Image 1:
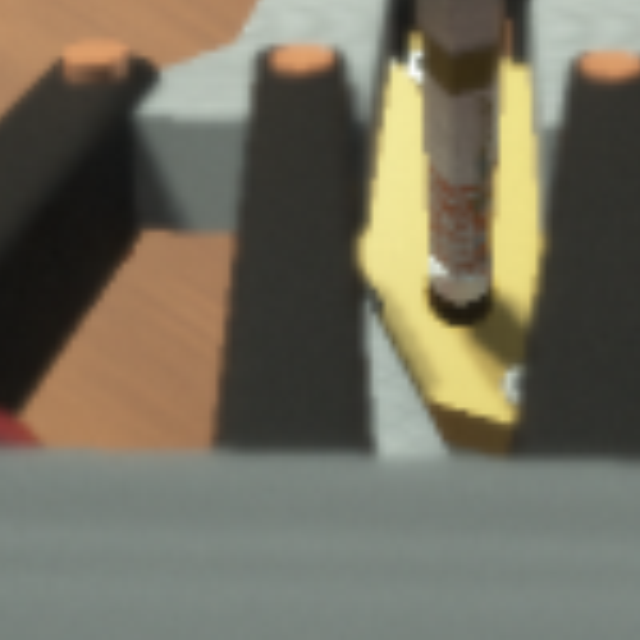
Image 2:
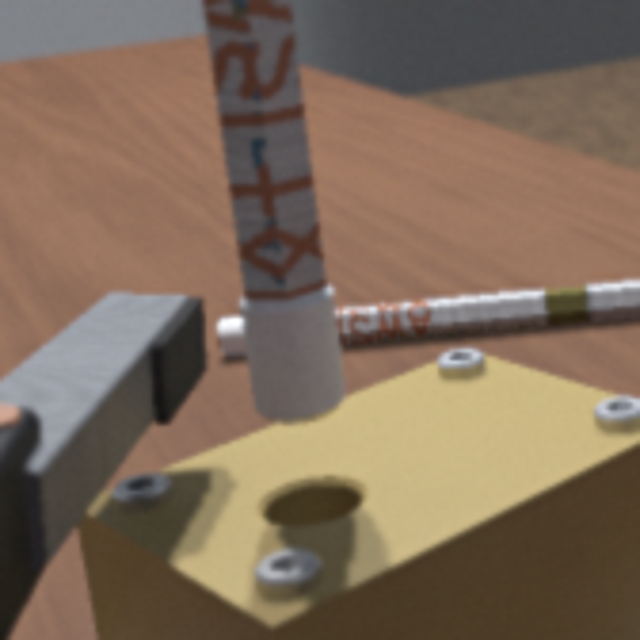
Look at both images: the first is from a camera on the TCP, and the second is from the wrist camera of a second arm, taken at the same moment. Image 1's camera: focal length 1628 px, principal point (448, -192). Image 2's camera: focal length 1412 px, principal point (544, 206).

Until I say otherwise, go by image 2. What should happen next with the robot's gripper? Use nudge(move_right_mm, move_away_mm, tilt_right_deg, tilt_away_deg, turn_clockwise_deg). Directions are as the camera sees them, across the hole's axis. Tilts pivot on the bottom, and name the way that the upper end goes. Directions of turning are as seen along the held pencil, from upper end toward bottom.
nudge(-0.1, -0.1, 0, 0, 0)
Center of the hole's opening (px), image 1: (461, 292)
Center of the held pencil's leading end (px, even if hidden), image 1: (461, 273)
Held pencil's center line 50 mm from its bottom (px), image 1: (461, 161)
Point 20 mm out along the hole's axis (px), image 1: (461, 255)
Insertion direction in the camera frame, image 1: [0.01, 0.52, 0.85]
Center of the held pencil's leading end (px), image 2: (301, 410)
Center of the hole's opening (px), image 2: (312, 500)
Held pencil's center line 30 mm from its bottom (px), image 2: (263, 125)
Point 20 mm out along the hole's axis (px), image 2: (288, 320)
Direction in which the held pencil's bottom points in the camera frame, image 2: [0.08, 0.97, 0.25]
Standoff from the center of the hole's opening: 10 mm
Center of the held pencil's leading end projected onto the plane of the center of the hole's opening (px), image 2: (313, 499)
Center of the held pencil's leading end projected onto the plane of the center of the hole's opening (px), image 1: (461, 291)
